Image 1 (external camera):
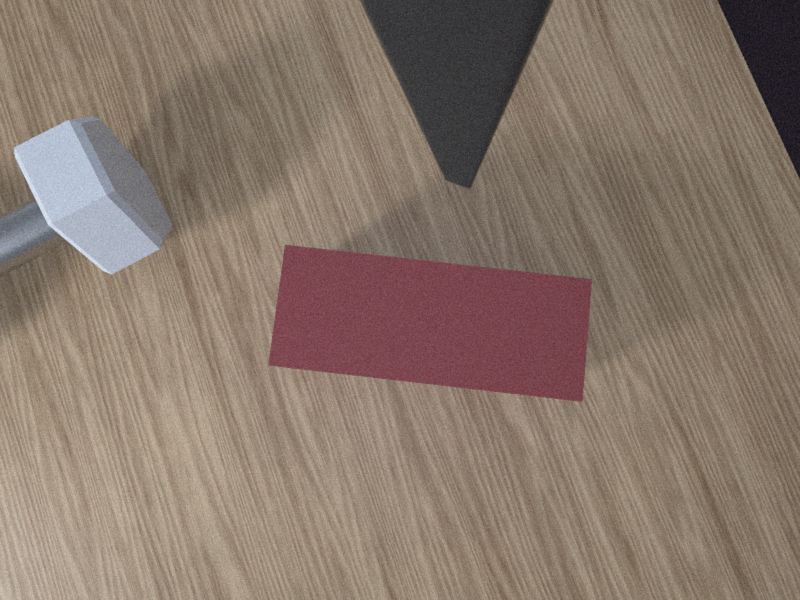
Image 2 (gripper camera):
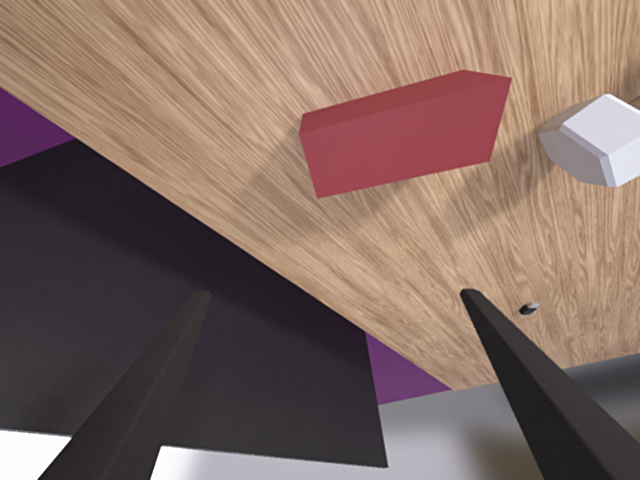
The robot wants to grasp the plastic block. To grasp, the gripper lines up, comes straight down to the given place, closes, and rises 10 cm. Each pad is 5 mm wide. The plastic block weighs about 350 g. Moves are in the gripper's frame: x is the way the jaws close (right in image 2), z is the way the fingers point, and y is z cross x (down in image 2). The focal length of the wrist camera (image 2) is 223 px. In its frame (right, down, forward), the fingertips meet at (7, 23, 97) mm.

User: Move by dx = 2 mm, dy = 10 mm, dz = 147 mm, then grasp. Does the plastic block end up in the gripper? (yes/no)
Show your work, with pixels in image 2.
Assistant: Open fingertips: (270, 170) and (384, 170)
Their height above the table: 13 mm
Way in: clear.
The fingers overlap it by 45 mm from their tips.
They meet a corner or a slope.
That's too steep for friction to hold.
Answer: no

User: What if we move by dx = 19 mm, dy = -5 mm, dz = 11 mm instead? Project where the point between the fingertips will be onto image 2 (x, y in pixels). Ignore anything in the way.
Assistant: (376, 266)

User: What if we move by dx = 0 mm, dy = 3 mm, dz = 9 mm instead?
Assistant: (334, 280)
